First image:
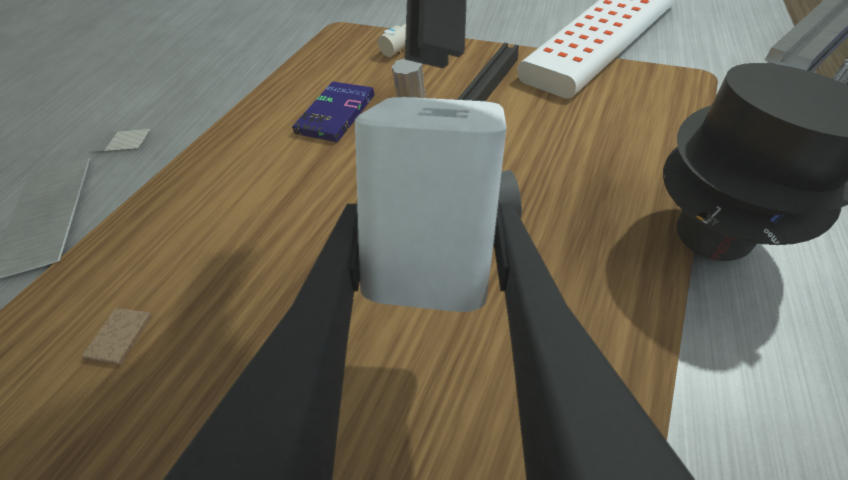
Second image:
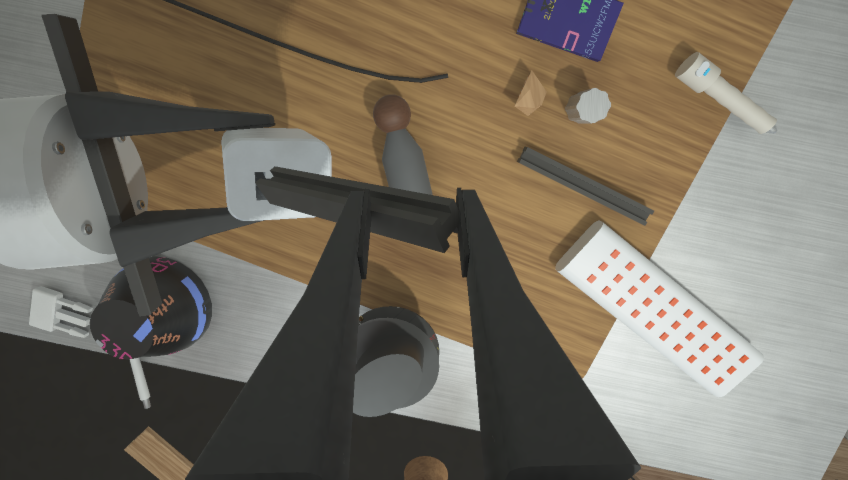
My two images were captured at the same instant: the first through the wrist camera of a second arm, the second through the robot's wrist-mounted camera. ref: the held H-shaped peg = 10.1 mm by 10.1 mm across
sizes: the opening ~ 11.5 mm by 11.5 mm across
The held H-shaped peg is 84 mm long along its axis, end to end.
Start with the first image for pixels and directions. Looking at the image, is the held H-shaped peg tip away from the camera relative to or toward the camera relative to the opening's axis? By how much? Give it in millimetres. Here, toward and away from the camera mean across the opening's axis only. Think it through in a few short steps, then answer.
The first image: tip at [433, 56], opening at [444, 112]
The second image: tip at [272, 185], opening at [270, 185]
Let g be the gap along the axis, d the offset away from the first image's camera, and s the offset to the right in the first image
s ≈ -3.0 mm
In the first image it looks 12.0 mm out along the axis: 0.99 g + 0.15 d = 12.0
In the second image it looks 0.7 mm across the axis (right is positive): 0.96 d - 0.29 s = 0.7
Solving: g = 12.1 mm, d = -0.2 mm
So: 0.2 mm toward
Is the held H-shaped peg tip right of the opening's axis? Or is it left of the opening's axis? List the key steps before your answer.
Tip at [433, 56], opening at [444, 112]
Gap along the axis ≈ 12.2 mm
Pushed straight in, it lands at [431, 112]
Its miss has a component of 12.6 px left
Scale that way ≈ 4.22 px/mm
Offset = 12.6 / 4.22 = 3.0 mm
So: left
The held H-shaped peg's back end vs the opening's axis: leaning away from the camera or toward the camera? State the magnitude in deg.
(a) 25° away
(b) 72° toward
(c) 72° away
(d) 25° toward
a
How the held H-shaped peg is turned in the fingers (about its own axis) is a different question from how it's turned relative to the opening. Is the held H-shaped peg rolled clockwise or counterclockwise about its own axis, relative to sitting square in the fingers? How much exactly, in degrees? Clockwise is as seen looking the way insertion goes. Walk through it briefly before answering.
Across its tip, its midline runs from [413, 51] to [453, 61]
Square in the fingers, that would run from [411, 56] to [456, 56]
So it's rolled about 29° counterclockwise
So: 29° counterclockwise
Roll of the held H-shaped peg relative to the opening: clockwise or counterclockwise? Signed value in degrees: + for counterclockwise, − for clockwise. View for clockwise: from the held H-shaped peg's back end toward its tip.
32
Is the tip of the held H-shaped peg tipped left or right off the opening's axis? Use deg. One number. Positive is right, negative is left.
0
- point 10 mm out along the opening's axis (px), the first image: [446, 67]
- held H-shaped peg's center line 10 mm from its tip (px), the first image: [435, 12]
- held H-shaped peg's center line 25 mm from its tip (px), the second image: [312, 194]
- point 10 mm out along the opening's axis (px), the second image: [273, 191]
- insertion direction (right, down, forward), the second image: [-0.41, -0.32, 0.86]
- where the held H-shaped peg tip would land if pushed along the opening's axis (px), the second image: [268, 178]
